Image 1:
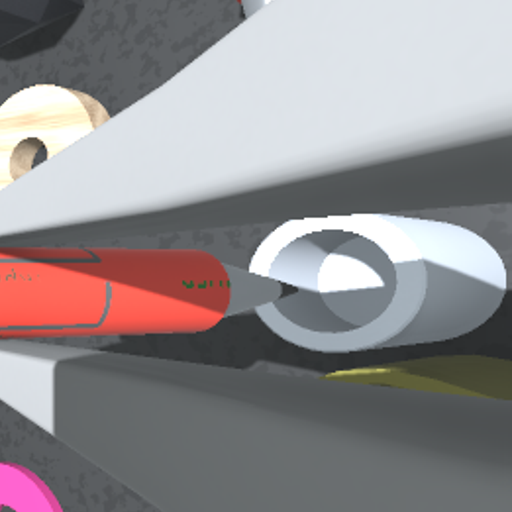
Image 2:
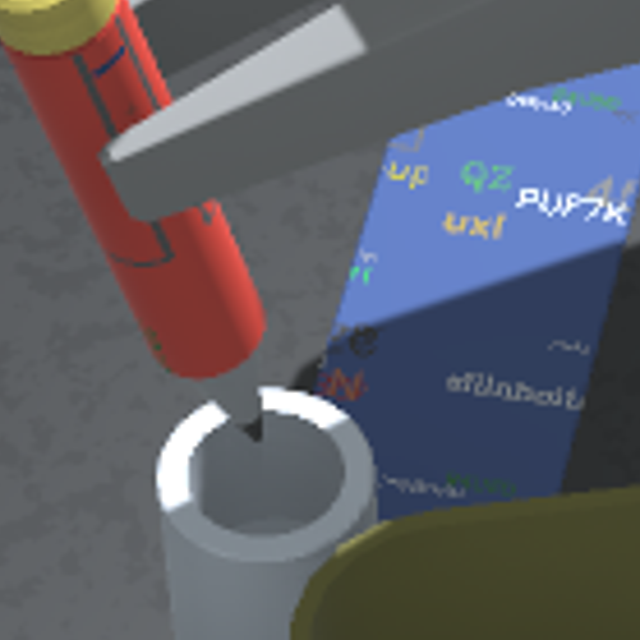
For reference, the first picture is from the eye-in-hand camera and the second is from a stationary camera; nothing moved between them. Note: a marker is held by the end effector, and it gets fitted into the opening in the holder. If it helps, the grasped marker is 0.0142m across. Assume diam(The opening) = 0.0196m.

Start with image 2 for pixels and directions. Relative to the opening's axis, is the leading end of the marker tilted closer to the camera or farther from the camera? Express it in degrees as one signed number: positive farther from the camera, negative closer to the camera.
4
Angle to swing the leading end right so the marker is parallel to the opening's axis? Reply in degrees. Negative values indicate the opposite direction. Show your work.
Leading end at (257, 436)
50 mm back along its center line: (147, 201)
If it were straight, that would be at (233, 161)
The difference has a component of 88.8 px left
At about 8.87 px/mm, that's 88.8 / 8.87 = 10.0 mm
Its back end leans asin(10.0 / 50) = 12° that way, so its leading end points right
=> -12
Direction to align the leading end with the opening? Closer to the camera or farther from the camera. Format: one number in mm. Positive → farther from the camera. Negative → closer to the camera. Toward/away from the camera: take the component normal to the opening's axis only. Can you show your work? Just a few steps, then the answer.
Image 2: leading end at (257, 436), opening at (265, 473)
Image 1: leading end at (294, 289), opening at (327, 281)
Let g be the gap along the axis, d the offset away from image 2's camera, and s the offset to the right in image 2
s ≈ -0.6 mm
In image 2 it looks 4.4 mm out along the axis: 0.61 g + 0.79 d = 4.4
In image 1 it looks 1.6 mm across the axis (down is positive): -0.95 d + 0.32 s = 1.6
Solving: g = 9.7 mm, d = -1.9 mm
=> 1.9
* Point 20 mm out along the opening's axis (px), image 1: (273, 281)
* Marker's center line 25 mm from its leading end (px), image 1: (187, 290)
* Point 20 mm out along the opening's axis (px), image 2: (256, 370)
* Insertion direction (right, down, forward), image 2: [0.02, 0.54, 0.84]
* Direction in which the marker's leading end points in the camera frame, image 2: [0.21, 0.44, 0.87]
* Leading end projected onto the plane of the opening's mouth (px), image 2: (261, 485)
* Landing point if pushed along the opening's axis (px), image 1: (319, 289)
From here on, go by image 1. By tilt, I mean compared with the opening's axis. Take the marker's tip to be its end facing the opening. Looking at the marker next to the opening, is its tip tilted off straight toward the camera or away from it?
Its tip is tilted off toward the camera.
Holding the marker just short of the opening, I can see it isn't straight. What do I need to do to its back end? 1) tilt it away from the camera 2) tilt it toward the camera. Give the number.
2
